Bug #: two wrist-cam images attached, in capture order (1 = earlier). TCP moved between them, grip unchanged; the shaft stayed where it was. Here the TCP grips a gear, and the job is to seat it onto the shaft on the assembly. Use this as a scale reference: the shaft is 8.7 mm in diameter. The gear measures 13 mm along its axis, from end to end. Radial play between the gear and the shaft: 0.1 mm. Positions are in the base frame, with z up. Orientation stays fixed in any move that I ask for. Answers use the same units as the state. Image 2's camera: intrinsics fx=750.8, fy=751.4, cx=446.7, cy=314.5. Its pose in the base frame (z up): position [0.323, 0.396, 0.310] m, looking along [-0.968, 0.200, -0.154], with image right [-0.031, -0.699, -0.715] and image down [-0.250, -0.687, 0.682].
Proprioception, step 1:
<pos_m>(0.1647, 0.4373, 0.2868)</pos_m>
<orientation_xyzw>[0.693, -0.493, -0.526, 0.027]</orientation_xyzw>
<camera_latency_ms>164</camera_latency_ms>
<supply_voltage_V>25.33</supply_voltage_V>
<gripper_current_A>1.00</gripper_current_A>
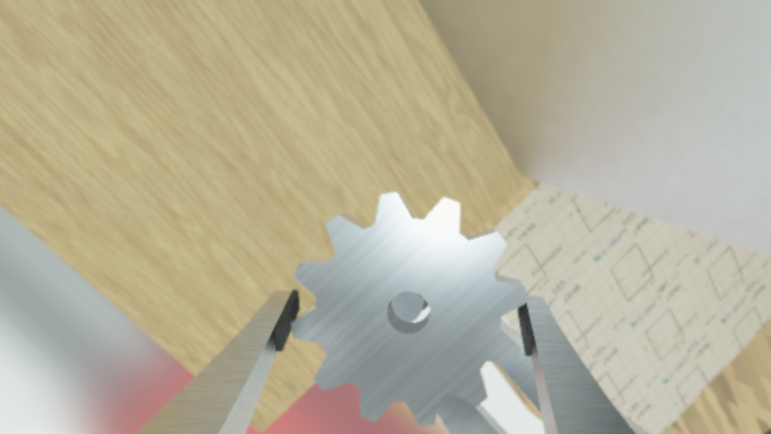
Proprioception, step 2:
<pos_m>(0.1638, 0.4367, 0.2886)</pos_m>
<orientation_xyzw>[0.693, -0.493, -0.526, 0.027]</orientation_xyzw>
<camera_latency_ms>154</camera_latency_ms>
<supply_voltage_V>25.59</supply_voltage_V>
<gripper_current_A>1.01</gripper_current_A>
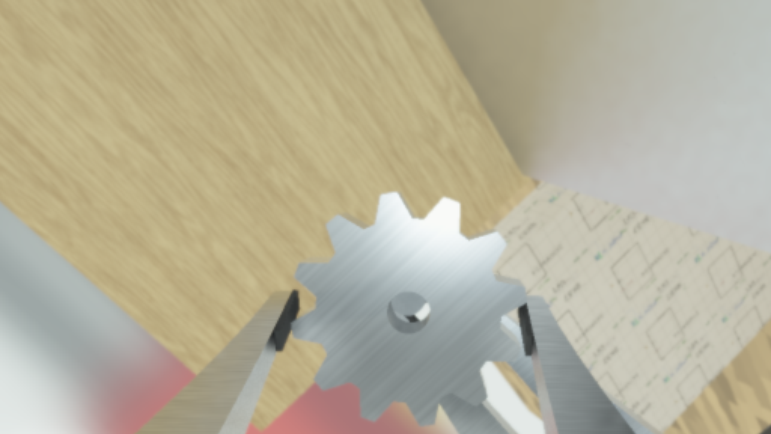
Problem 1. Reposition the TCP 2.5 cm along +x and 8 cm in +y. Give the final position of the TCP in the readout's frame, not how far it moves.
(0.1888, 0.5167, 0.2886)
